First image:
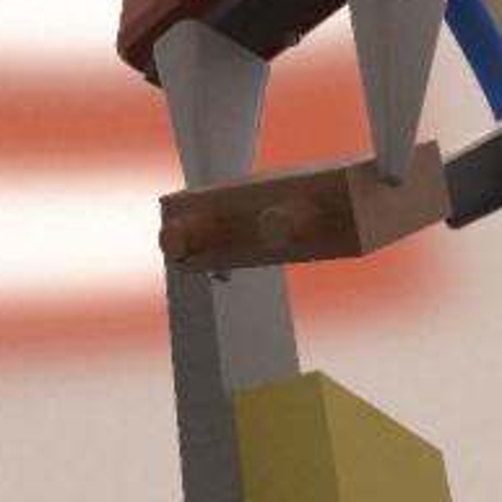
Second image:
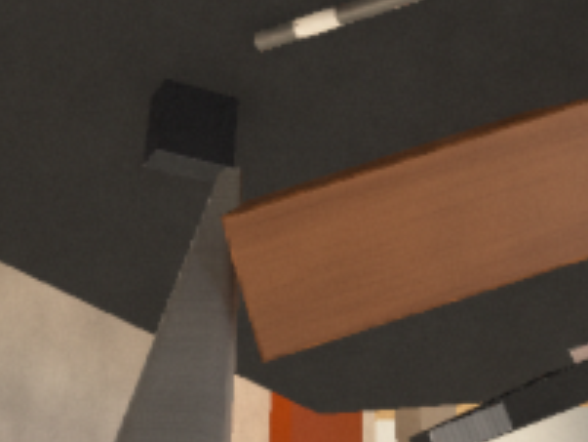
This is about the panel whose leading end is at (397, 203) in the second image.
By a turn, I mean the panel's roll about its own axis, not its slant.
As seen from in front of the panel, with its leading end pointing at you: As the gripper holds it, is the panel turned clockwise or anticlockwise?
clockwise

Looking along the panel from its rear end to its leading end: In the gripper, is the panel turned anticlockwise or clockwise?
anticlockwise

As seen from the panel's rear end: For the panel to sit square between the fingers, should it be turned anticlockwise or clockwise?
clockwise
